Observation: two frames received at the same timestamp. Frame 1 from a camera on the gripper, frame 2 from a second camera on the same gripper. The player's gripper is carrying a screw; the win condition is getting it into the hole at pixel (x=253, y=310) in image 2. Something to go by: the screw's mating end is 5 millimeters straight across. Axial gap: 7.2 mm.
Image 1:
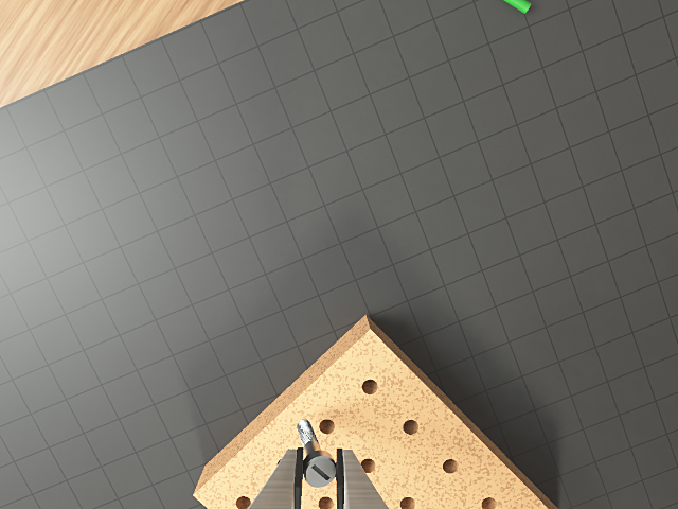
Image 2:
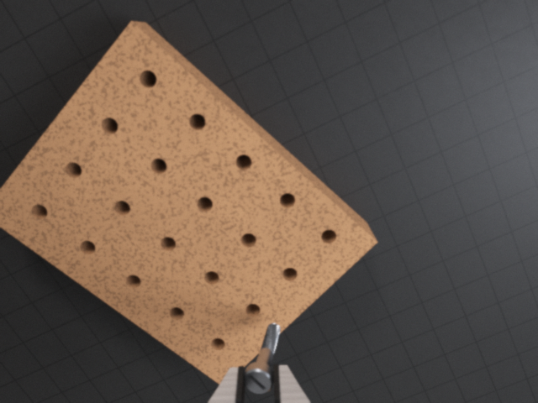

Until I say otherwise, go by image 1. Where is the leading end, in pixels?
[303, 426]
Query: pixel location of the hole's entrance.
[326, 426]
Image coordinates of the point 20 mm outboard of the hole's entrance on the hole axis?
[327, 456]
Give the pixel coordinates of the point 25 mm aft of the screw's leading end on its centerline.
[318, 465]
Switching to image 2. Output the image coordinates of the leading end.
[274, 328]
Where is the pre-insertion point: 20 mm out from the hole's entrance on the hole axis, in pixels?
[251, 341]
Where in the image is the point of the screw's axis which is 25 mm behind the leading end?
[260, 373]
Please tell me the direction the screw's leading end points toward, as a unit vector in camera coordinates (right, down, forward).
[0.18, -0.33, 0.93]
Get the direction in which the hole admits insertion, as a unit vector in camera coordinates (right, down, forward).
[-0.02, -0.32, 0.95]
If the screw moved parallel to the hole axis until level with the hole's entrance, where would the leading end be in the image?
[273, 317]
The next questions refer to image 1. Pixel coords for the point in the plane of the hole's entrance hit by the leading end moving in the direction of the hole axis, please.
[304, 416]
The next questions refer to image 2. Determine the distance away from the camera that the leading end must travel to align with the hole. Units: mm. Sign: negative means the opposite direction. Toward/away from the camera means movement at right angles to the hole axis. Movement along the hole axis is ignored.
-3.3
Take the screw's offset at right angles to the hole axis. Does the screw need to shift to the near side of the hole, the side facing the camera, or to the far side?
near
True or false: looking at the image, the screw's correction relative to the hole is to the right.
False
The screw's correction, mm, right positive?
-7.9 mm
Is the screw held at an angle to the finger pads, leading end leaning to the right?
yes
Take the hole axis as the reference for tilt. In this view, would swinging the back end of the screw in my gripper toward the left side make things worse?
Yes
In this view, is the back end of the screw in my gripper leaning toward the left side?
Yes
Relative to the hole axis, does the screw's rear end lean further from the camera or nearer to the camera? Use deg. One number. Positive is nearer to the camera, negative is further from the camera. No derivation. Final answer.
-1
